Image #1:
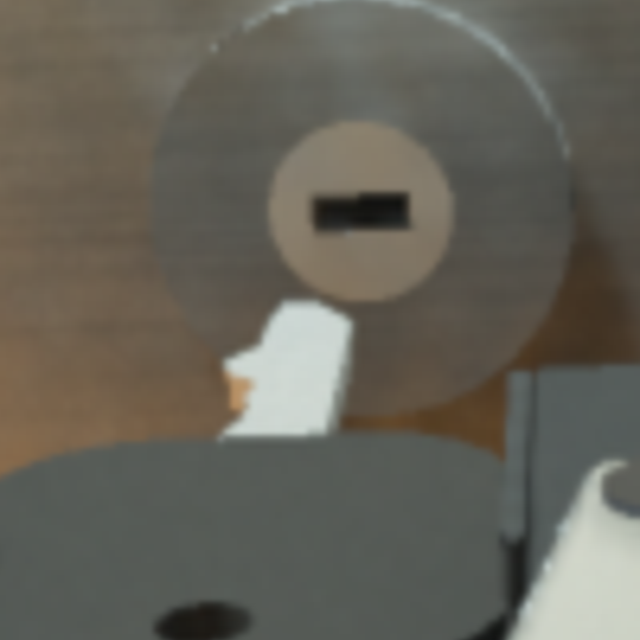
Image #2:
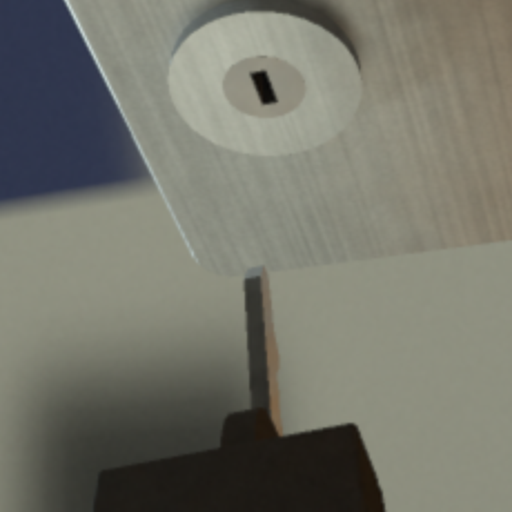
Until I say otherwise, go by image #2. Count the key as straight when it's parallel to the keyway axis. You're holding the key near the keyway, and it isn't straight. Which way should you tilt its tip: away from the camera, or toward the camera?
toward
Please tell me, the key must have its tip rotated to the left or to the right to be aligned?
To the right.
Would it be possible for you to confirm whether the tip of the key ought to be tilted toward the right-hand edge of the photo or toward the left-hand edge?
It ought to be tilted toward the right-hand edge.
